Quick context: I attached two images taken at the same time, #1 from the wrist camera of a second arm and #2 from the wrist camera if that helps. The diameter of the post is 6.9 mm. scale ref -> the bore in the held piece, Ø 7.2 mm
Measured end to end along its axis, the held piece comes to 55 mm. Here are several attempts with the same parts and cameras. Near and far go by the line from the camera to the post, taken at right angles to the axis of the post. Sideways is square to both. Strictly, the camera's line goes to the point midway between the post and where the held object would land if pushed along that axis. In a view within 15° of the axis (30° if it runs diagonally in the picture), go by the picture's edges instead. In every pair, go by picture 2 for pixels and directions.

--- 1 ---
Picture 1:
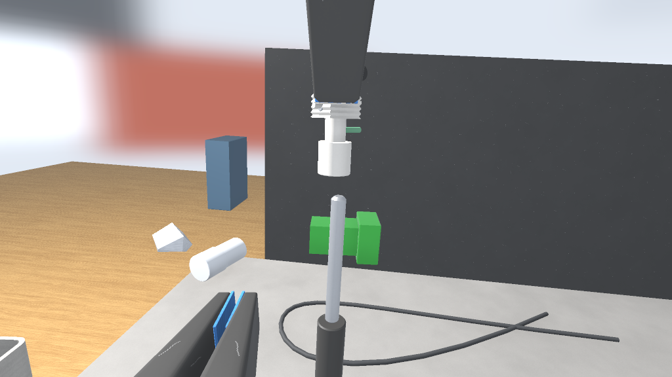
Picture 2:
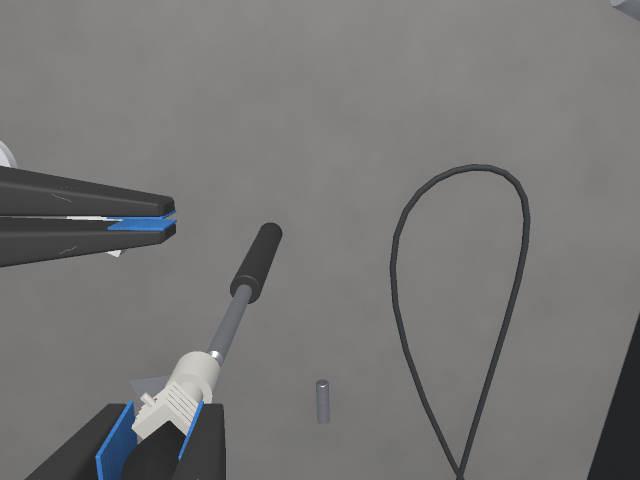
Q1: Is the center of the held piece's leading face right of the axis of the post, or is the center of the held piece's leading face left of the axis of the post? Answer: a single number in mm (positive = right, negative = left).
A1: -3
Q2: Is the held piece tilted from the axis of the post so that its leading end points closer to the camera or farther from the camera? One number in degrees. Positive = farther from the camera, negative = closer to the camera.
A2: +2
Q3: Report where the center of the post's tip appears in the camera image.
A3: [212, 362]

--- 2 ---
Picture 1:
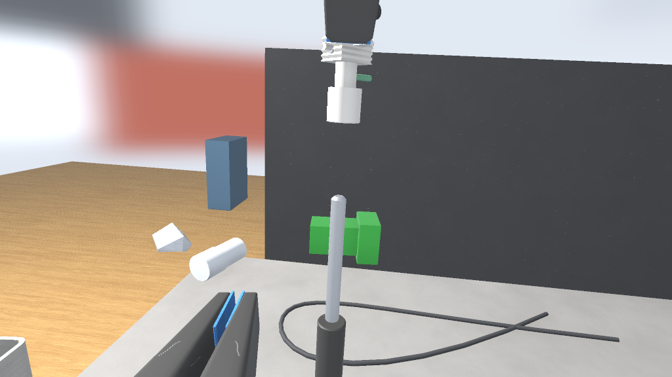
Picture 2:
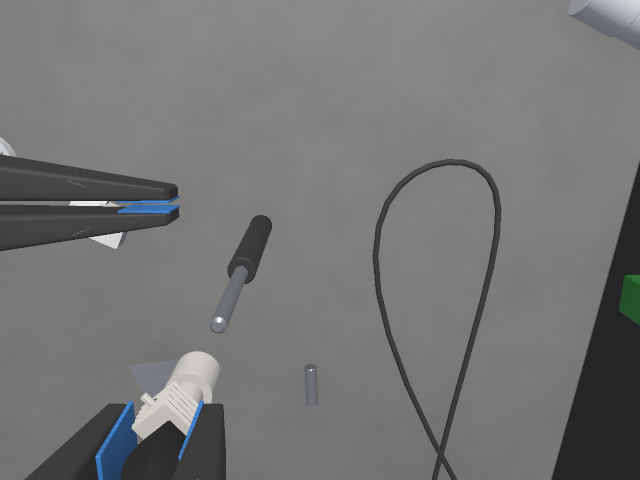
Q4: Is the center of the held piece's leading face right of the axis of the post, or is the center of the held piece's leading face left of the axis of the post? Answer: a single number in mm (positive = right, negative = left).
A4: 0
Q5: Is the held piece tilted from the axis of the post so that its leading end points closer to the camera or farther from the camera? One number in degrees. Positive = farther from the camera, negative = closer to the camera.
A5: 0
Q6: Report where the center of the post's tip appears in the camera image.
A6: [217, 327]
